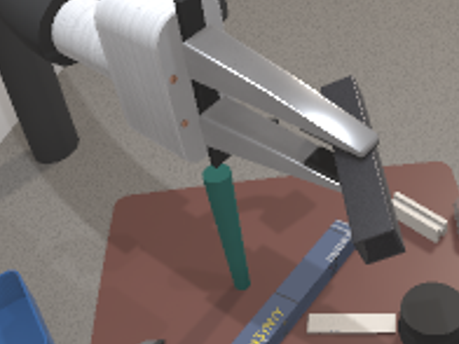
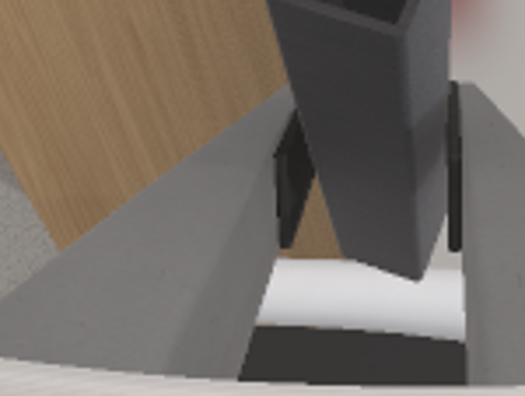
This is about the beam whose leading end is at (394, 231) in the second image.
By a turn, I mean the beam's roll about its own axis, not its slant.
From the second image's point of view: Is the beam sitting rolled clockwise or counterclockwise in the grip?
clockwise
